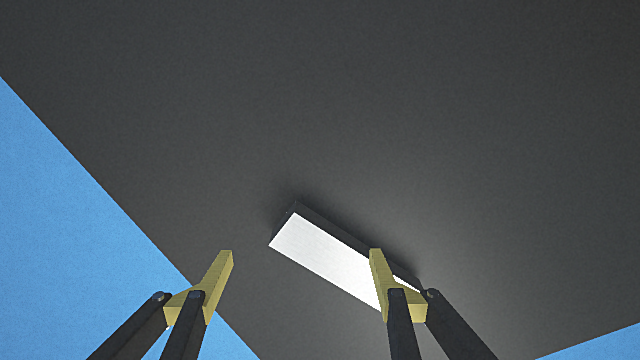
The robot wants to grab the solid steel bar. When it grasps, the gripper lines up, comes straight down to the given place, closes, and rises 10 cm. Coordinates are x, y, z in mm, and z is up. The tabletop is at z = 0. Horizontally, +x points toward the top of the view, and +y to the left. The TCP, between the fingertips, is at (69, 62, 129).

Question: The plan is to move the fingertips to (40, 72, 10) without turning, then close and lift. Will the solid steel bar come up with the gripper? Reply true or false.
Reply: false

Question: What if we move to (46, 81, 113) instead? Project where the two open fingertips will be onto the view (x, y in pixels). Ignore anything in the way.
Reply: (212, 271) and (331, 270)

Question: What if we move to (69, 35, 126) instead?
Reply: (283, 253) and (417, 251)

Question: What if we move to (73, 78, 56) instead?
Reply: (237, 193) and (333, 192)

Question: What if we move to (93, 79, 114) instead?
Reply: (204, 203) and (337, 202)

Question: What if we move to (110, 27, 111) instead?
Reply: (297, 173) and (432, 171)

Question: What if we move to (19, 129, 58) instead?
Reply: (179, 255) and (269, 254)

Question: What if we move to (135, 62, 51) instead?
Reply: (252, 109) and (356, 108)
